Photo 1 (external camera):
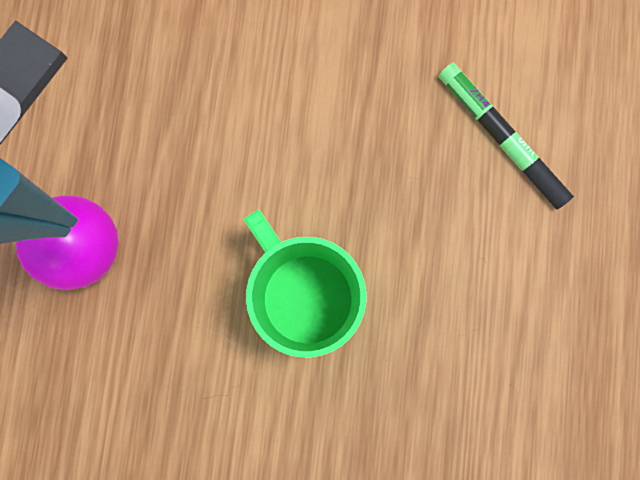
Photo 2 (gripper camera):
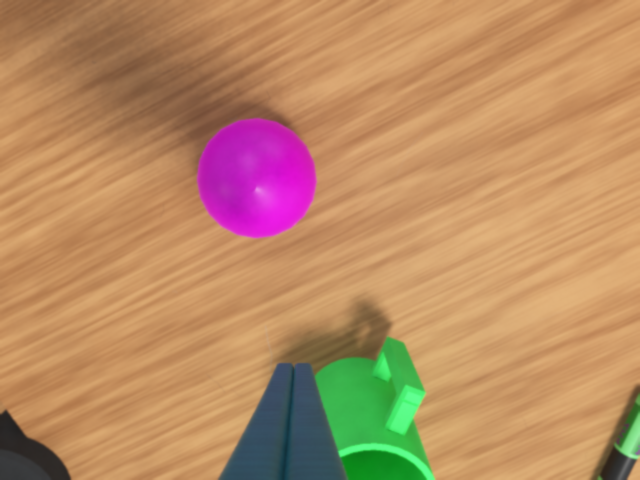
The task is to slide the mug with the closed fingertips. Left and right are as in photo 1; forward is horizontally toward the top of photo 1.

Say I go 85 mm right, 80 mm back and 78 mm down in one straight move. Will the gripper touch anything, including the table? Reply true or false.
false
